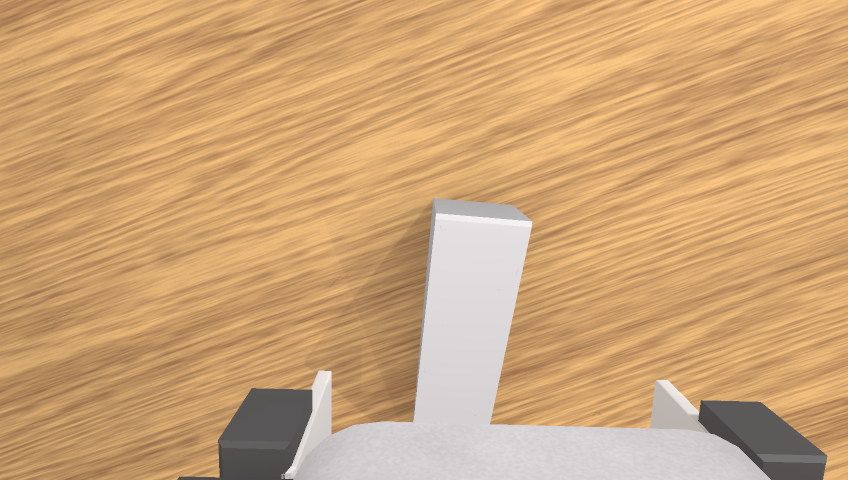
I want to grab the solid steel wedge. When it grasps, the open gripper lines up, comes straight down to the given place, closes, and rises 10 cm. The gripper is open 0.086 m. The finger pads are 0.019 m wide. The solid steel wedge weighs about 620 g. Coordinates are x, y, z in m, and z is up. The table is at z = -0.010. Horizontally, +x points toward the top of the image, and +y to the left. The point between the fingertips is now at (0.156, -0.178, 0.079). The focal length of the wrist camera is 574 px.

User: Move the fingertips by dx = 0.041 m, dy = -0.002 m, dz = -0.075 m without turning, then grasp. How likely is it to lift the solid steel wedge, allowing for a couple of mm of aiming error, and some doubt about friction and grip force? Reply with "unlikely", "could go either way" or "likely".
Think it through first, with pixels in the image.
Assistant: Open fingertips: (363, 211) and (586, 218)
Their height above the table: 0.013 m
Way in: clear.
The fingers overlap it by 0.029 m from their tips.
Width at the pads: 0.032 m
Once gripped, the pads press on it head-on.
Weight: about 620 g
Center of mass: (466, 300), 0.034 m horizontally from the middle of where it's gripped
The pads can hold that.
Answer: likely

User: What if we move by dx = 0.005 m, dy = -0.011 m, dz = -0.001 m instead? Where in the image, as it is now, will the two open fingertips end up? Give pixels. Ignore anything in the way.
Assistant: (374, 382) and (692, 390)
